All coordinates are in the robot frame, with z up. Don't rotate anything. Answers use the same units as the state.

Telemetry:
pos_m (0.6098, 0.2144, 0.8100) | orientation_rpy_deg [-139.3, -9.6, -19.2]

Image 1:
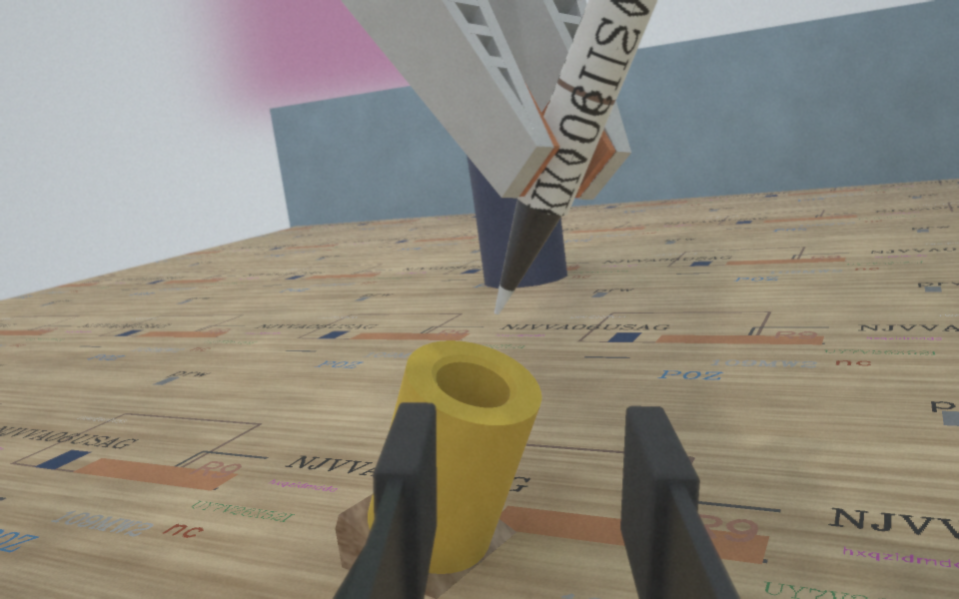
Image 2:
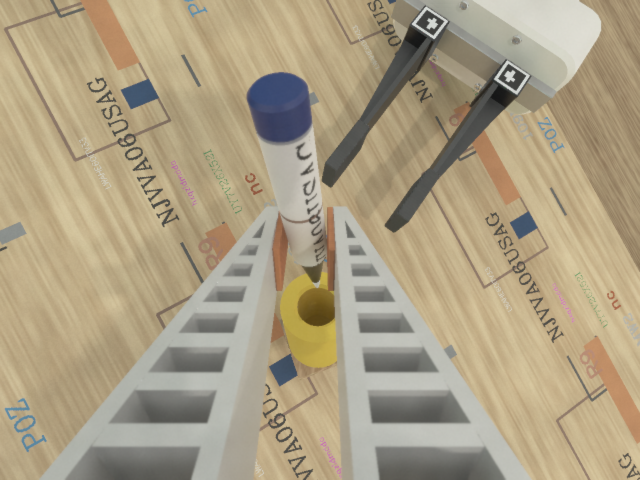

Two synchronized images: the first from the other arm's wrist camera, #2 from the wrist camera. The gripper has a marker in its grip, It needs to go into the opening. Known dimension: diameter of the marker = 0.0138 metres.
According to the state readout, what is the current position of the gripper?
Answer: (0.6098, 0.2144, 0.8100)
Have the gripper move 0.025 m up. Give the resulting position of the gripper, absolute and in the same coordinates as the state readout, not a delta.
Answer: (0.6098, 0.2144, 0.8350)
